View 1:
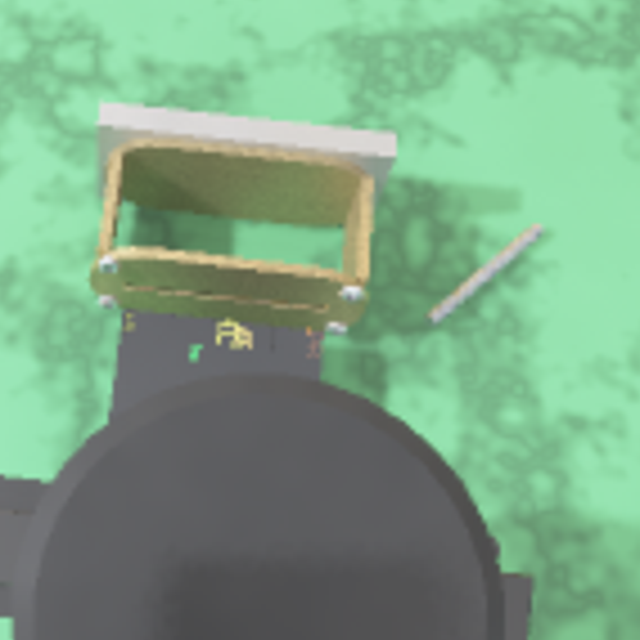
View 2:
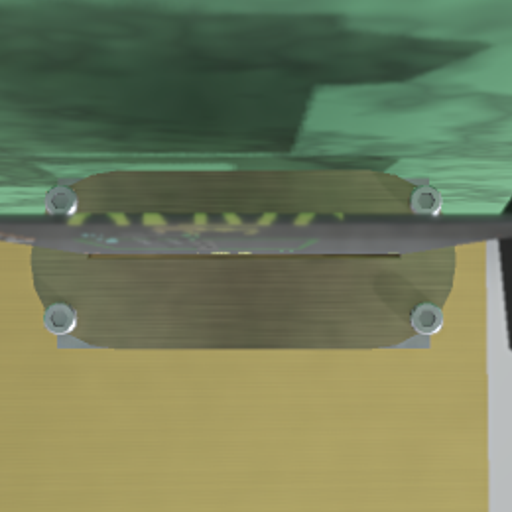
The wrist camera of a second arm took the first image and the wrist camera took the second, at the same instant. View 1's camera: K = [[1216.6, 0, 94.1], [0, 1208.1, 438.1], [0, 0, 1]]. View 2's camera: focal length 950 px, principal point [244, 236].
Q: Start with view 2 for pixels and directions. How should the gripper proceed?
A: It's lined up and straight, so push it straight in.
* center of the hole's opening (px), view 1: [225, 297]
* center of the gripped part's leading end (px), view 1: [223, 320]
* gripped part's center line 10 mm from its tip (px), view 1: [219, 353]
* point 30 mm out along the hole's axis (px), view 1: [214, 398]
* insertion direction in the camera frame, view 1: [0.13, -0.92, 0.36]
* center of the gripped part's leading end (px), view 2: [244, 251]
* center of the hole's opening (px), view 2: [244, 252]
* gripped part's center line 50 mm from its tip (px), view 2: [244, 238]
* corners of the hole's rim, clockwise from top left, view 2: [93, 247], [395, 247], [395, 256], [93, 256]
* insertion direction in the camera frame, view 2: [0.00, 0.04, 1.00]
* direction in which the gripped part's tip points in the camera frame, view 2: [0.00, 0.04, 1.00]
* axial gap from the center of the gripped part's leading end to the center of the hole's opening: 6.9 mm
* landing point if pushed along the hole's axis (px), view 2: [244, 252]
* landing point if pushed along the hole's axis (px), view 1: [225, 297]
